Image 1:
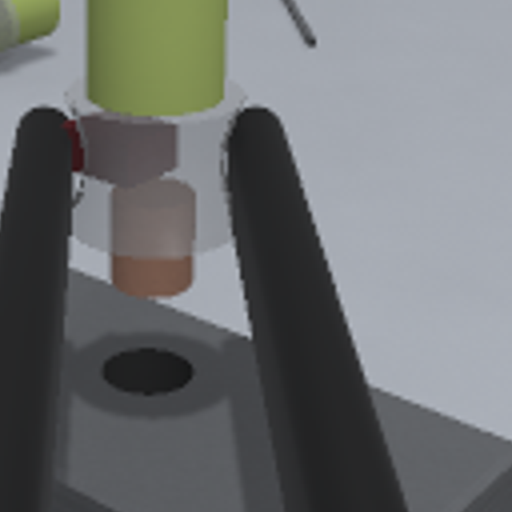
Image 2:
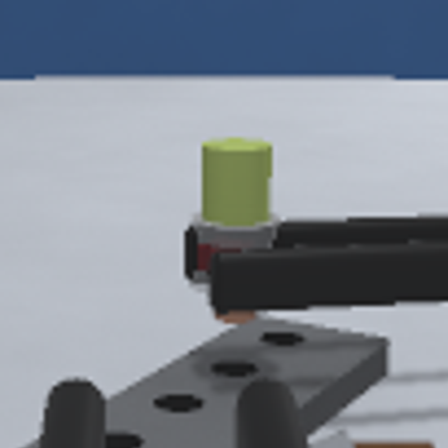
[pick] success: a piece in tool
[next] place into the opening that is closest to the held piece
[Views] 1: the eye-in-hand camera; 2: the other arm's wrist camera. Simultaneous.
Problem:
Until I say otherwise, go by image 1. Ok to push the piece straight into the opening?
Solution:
Yes. It's lined up and straight, so push it straight in.
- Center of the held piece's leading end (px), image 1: (152, 281)
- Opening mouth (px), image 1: (147, 371)
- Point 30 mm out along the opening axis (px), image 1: (150, 86)
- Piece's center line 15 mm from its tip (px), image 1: (154, 136)
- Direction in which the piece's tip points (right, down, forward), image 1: [0.00, 0.93, 0.36]
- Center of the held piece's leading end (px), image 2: (234, 317)
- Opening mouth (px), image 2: (234, 368)
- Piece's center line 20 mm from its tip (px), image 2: (236, 214)
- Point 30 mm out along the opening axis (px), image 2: (237, 214)
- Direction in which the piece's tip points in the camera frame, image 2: [0.01, 0.93, 0.36]
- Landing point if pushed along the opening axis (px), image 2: (233, 368)
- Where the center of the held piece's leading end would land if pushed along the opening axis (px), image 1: (151, 371)
